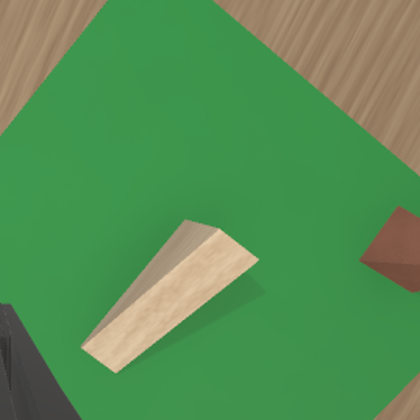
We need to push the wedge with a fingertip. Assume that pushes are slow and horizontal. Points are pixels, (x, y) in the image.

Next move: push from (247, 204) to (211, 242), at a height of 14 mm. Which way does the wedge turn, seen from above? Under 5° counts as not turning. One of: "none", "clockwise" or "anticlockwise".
none
